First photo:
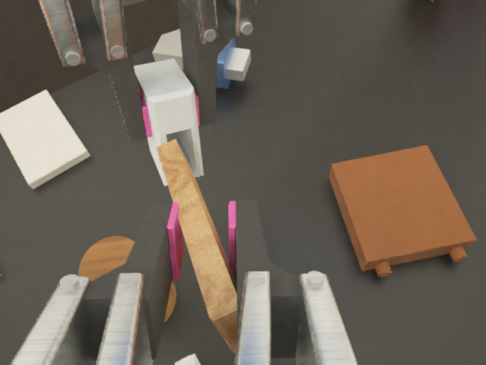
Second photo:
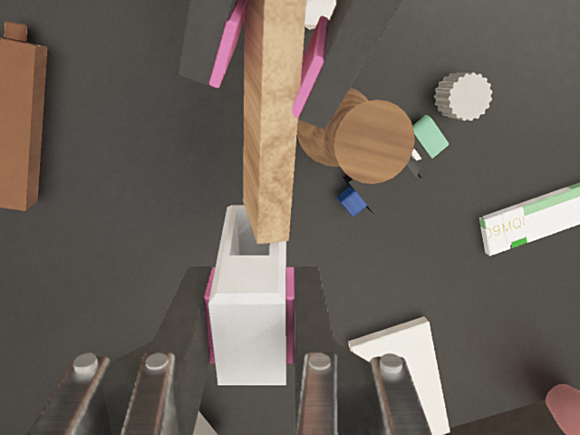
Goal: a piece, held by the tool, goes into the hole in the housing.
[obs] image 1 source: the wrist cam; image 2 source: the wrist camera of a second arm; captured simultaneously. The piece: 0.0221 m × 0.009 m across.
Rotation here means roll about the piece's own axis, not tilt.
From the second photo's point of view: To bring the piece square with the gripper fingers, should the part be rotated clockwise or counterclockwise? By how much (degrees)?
clockwise, 17 degrees
